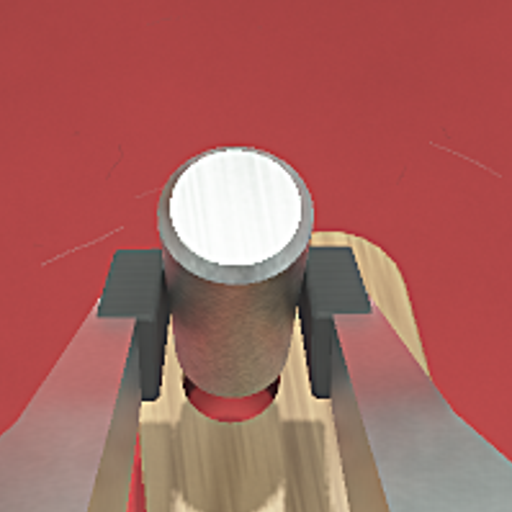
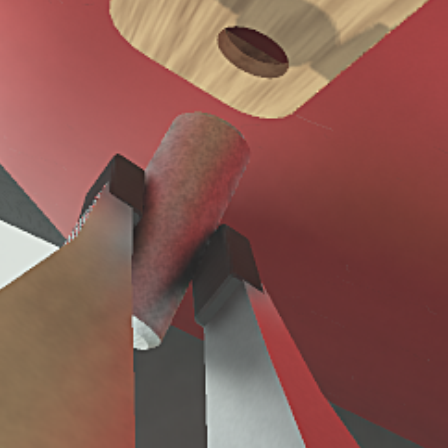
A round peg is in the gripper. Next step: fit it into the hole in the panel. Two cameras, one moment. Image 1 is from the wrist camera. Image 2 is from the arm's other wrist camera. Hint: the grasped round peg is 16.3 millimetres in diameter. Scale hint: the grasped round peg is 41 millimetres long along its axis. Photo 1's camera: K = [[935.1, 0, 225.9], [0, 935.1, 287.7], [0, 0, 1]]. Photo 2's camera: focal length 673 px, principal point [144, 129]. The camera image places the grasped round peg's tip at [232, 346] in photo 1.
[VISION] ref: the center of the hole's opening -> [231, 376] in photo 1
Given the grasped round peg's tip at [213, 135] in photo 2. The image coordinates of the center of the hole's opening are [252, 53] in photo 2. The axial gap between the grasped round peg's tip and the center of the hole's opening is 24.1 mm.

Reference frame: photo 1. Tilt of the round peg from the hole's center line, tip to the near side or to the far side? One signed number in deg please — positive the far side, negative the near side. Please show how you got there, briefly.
If it were straight, the round peg would be seen about 26° from end-on
It's seen about 20° from end-on
Its tail end leans 26 - 20 = 6° to the near side, so its tip points to the far side
Answer: 6
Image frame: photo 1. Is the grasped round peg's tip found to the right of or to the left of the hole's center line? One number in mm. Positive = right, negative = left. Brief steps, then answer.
Tip at [232, 346], hole at [231, 376]
Gap along the axis ≈ 24.1 mm
Pushed straight in, it lands at [233, 411]
Its miss has a component of 1.8 px right
Scale that way ≈ 6.0 px/mm
Offset = 1.8 / 6.0 = 0.3 mm
Answer: 0.3
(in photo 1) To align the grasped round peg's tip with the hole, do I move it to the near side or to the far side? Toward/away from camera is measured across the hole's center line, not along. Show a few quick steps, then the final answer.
Photo 1: tip at [232, 346], hole at [231, 376]
Photo 2: tip at [213, 135], hole at [252, 53]
Let g be the gap along the axis, d the offset away from photo 1's camera, and s the offset to the right in photo 1
s ≈ 0.3 mm
In photo 1 it looks 4.3 mm out along the axis: 0.41 g + 0.91 d = 4.3
In photo 2 it looks 17.1 mm out along the axis: 0.85 g + 0.52 d - 0.12 s = 17.1
Solving: g = 23.8 mm, d = -6.0 mm
Answer: far side
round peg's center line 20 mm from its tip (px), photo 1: [233, 289]
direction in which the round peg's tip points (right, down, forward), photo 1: [0.00, 0.40, 0.91]
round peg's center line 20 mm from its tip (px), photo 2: [168, 221]
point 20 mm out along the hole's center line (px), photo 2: [211, 127]
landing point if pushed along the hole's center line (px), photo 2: [265, 41]
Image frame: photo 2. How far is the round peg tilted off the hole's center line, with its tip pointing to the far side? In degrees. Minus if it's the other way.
6
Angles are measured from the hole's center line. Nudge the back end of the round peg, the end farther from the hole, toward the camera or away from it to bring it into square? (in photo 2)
Away from it
